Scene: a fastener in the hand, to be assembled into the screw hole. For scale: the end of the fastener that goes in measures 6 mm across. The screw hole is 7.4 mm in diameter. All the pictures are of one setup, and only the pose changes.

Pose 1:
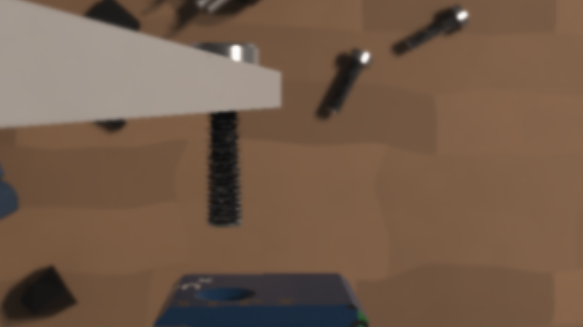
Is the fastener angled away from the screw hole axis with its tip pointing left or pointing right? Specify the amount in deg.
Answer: 0°
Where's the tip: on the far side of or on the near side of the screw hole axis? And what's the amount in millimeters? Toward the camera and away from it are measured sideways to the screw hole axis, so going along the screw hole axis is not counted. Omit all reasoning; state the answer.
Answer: 0.0 mm
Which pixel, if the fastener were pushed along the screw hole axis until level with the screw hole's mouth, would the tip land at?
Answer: (225, 294)
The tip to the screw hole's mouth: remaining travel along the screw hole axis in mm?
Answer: 11.3 mm

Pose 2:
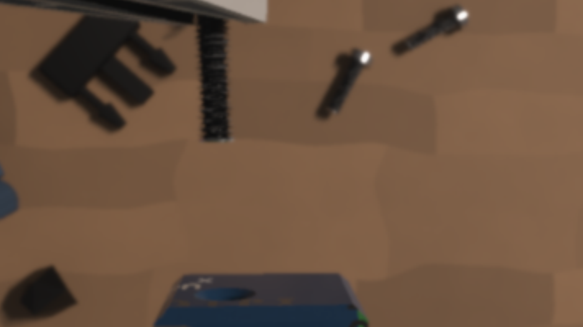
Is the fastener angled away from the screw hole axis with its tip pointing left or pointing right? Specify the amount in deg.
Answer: Right, 2°
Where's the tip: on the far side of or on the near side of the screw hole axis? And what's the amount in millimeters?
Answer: Far side, 3.2 mm
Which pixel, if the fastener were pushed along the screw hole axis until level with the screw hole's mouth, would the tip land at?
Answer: (218, 290)
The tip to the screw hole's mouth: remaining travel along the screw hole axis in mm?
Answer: 24.4 mm

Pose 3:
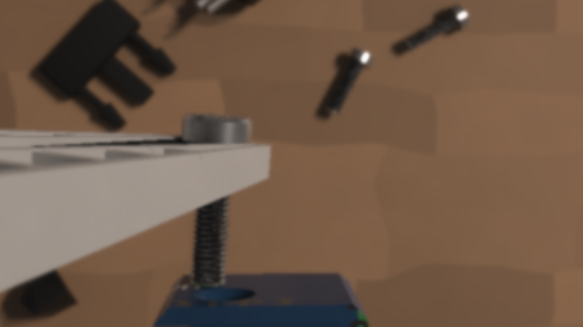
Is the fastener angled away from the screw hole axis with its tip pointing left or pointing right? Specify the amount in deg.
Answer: Left, 4°
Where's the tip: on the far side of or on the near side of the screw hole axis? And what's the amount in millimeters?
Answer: Far side, 7.6 mm
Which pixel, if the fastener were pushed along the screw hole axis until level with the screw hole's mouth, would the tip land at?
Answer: (207, 284)
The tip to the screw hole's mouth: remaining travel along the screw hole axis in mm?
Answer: 0.4 mm

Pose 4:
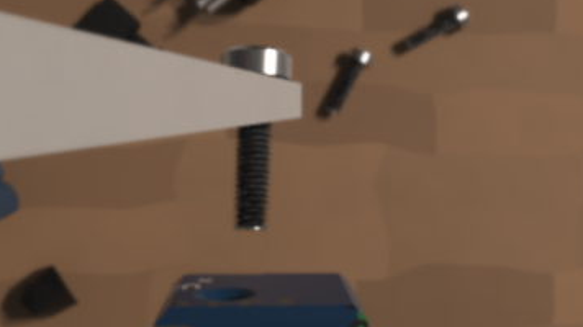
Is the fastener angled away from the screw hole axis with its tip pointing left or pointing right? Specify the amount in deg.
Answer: Left, 3°
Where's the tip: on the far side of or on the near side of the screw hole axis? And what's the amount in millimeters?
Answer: Near side, 1.5 mm
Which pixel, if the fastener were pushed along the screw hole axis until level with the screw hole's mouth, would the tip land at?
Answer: (250, 295)
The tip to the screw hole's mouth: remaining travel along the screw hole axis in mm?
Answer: 10.6 mm

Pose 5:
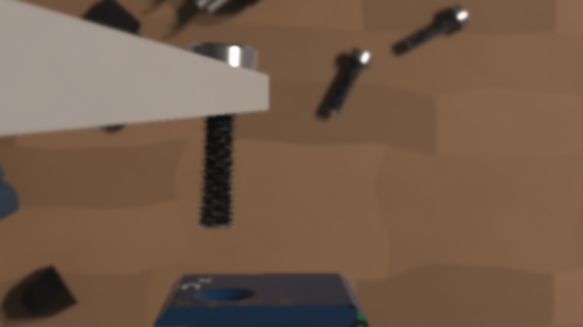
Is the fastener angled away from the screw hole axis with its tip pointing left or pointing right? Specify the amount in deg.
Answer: Left, 2°
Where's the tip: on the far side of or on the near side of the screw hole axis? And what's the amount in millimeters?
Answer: Near side, 0.6 mm
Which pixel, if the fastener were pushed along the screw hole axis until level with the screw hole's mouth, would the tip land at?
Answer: (217, 295)
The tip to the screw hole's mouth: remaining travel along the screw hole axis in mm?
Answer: 11.1 mm

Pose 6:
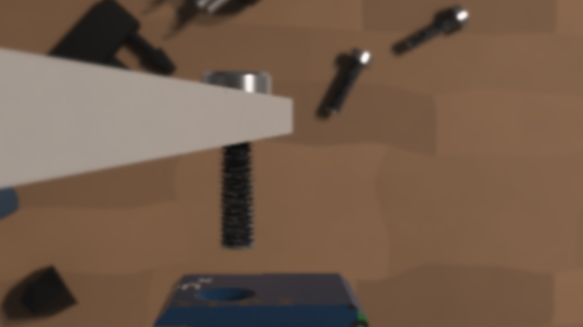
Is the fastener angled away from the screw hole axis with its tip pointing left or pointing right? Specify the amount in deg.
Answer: 0°
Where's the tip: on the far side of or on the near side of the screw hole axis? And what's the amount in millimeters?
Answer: Far side, 3.2 mm
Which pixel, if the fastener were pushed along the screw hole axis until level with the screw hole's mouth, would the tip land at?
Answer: (238, 289)
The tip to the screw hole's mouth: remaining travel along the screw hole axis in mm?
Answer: 7.2 mm

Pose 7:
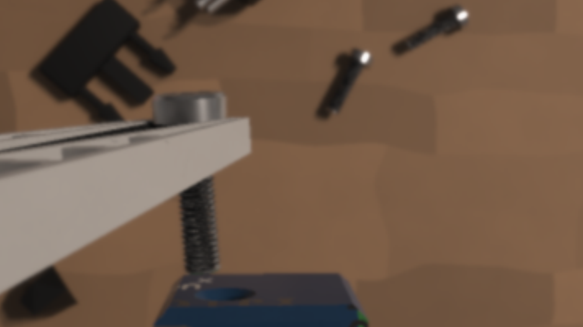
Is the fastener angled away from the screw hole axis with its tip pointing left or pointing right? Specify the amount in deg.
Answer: Right, 3°
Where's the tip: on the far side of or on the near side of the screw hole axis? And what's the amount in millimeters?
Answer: Far side, 0.8 mm
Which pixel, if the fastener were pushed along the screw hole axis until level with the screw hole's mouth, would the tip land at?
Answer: (202, 293)
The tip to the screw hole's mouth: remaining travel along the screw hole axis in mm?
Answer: 3.9 mm

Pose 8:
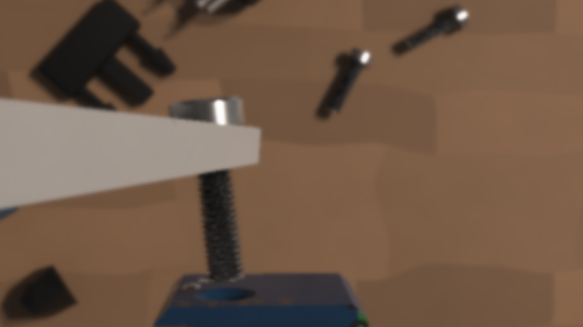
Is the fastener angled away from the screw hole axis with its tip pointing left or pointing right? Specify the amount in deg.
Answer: Right, 6°
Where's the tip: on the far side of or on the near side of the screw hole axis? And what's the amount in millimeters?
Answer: Near side, 2.7 mm
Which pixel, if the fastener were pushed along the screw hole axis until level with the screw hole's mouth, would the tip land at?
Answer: (226, 297)
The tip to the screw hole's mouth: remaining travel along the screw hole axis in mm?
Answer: 3.0 mm
